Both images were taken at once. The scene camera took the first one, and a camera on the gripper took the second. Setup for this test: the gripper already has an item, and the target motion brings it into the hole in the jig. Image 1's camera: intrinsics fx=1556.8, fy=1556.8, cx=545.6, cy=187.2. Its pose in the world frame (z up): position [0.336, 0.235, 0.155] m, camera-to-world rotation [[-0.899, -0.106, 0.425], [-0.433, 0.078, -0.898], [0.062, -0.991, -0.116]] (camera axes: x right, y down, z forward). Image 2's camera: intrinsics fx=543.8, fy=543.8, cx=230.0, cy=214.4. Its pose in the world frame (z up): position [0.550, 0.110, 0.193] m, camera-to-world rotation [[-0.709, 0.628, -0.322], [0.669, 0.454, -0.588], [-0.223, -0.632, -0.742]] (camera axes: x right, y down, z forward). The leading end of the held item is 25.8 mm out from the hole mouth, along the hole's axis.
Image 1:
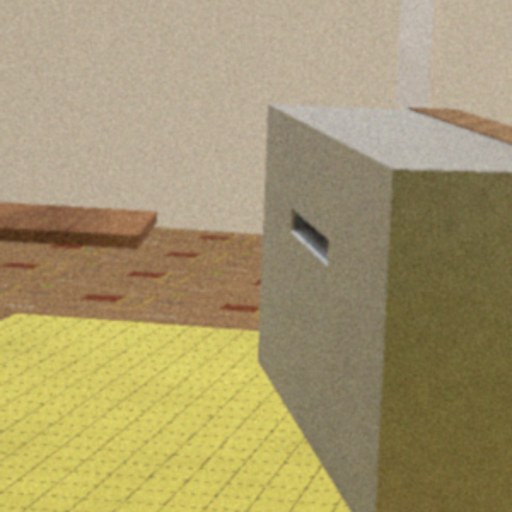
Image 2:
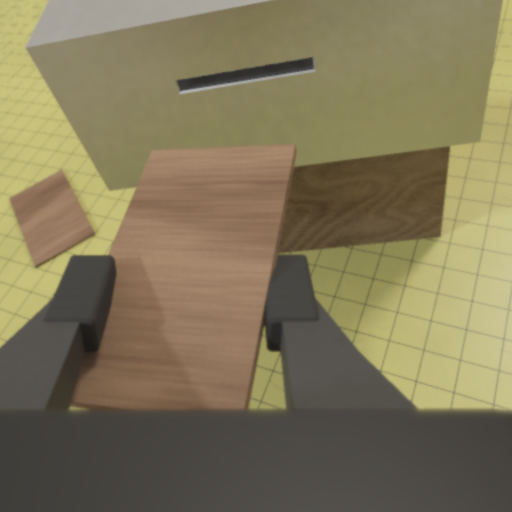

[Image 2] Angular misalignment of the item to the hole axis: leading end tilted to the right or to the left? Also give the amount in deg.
10° right
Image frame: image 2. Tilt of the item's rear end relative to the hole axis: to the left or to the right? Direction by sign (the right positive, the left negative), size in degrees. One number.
-10
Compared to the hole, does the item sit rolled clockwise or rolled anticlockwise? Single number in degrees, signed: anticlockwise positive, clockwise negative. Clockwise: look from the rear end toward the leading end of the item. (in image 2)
+1
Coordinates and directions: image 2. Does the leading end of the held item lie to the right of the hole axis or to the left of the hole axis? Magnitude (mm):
4 mm left
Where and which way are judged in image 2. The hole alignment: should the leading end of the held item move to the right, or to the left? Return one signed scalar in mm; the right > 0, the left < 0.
+4
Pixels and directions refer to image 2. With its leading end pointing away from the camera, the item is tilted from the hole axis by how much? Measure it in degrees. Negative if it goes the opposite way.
-1
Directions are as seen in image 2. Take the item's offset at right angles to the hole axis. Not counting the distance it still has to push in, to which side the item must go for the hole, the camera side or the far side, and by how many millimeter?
To the camera side, 1 mm.
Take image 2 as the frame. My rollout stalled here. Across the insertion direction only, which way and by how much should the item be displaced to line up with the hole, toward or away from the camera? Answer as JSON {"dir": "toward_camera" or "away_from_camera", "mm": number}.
{"dir": "toward_camera", "mm": 1}
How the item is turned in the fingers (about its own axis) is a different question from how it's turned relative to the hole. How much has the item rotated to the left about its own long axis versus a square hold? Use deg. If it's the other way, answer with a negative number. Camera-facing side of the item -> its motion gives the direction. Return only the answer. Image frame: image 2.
+14
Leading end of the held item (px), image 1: (148, 229)
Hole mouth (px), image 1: (308, 235)
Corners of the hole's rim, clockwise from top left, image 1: (292, 210), (327, 241), (326, 263), (291, 229)
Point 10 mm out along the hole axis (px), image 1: (248, 234)
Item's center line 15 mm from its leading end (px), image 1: (54, 223)
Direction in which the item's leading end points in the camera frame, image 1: [0.98, 0.06, 0.17]
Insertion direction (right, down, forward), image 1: [0.95, 0.02, 0.32]
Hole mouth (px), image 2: (244, 75)
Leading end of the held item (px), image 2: (221, 150)
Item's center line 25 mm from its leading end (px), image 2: (193, 240)
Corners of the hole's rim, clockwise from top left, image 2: (176, 81), (312, 58), (314, 70), (180, 92)
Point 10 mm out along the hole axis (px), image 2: (243, 101)
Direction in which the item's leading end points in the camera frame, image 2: [0.20, -0.76, 0.62]
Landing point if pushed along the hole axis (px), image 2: (226, 78)
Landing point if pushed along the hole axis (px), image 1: (304, 230)
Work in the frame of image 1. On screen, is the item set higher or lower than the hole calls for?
higher
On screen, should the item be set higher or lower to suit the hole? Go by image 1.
lower
